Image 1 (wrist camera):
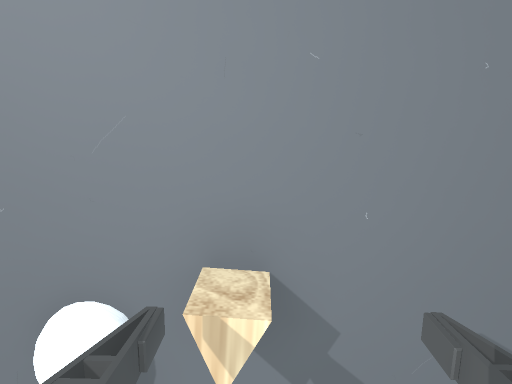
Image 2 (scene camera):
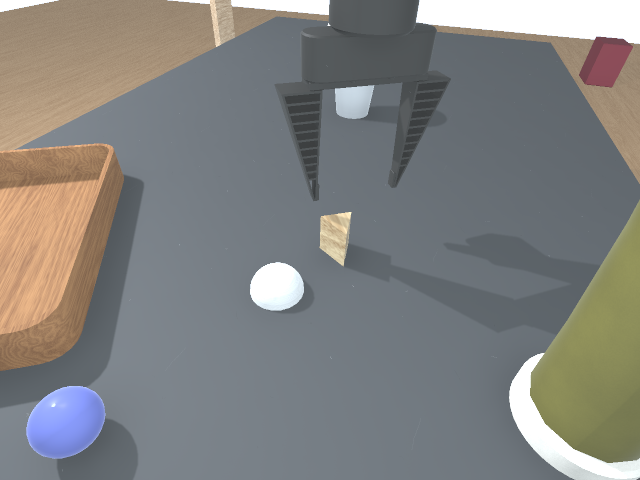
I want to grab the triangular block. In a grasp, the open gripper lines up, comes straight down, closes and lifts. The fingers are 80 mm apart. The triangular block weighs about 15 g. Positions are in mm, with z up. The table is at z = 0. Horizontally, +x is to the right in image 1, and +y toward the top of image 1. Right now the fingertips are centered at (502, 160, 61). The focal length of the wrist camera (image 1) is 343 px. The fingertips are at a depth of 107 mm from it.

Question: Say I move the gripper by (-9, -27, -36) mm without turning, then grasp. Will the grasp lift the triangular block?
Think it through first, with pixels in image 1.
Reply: Open fingertips: (170, 330) and (356, 334)
Their height above the table: 25 mm
Way in: clear.
The fingers overlap it by 18 mm from their tips.
Width at the pads: 17 mm
Once gripped, the pads press on it about 25° from head-on.
Weight: about 15 g
Center of mass: (230, 314), 6 mm horizontally from the middle of where it's gripped
The pads can hold that.
Answer: Yes

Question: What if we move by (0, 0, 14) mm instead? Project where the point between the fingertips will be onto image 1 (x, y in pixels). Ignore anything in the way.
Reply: (296, 351)

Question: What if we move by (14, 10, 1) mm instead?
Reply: (338, 296)

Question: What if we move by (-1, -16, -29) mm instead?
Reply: (282, 317)

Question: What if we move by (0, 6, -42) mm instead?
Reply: (284, 255)

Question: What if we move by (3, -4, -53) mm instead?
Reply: (289, 266)

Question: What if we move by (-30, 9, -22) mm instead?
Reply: (205, 267)
